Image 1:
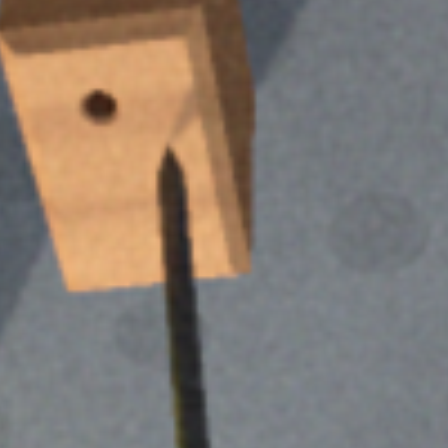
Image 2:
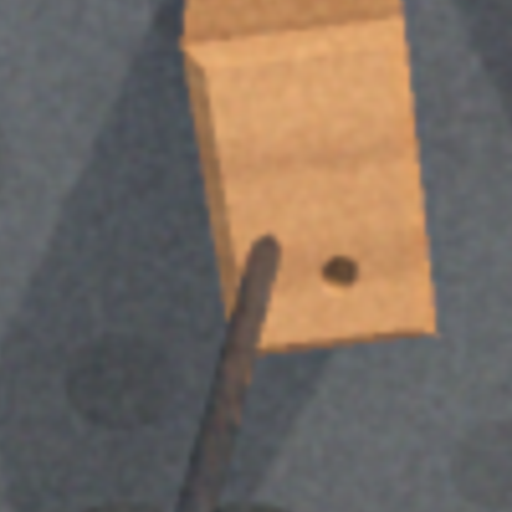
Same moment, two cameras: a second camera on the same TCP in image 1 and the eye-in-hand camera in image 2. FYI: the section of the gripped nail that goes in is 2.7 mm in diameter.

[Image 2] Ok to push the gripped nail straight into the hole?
Not yet. Swing the gripped nail's back end 5 degrees right and 5 degrees to the far side, pivoting on its leading end. Move the gripped nail 5.7 mm right and 4.1 mm to the far side. Then slide it straight in.
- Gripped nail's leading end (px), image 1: (168, 146)
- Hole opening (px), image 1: (99, 107)
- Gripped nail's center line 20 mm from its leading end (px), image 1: (181, 306)
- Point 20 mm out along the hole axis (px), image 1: (83, 252)
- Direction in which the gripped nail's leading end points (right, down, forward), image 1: [-0.09, -0.80, 0.59]
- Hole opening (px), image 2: (339, 276)
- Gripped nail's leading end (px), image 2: (270, 234)
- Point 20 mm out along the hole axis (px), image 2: (345, 391)
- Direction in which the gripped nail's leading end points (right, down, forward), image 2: [0.09, -0.47, 0.88]
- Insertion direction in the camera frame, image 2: [0.00, -0.54, 0.84]
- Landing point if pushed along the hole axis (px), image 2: (270, 233)
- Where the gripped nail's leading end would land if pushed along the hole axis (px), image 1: (168, 145)
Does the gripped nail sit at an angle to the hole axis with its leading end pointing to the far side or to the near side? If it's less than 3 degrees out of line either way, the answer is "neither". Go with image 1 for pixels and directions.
Near side
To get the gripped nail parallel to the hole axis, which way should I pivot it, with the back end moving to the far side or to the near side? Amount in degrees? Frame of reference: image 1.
4 degrees to the near side
